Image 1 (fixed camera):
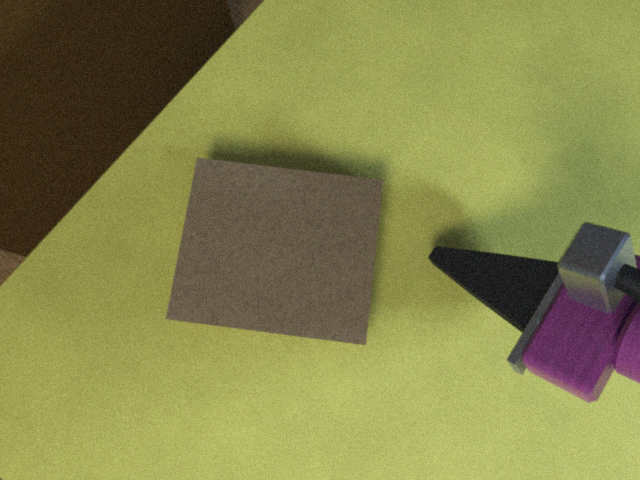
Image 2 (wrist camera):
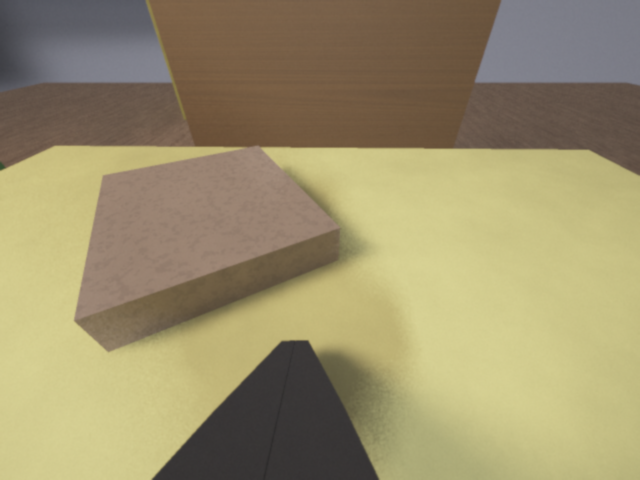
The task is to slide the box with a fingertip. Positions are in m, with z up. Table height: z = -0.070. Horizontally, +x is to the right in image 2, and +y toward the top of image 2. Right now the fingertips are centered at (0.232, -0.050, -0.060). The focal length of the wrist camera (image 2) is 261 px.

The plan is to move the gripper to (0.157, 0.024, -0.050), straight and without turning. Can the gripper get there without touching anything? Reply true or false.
false

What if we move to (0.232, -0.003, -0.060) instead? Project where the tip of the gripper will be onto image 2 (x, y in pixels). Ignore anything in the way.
(301, 268)
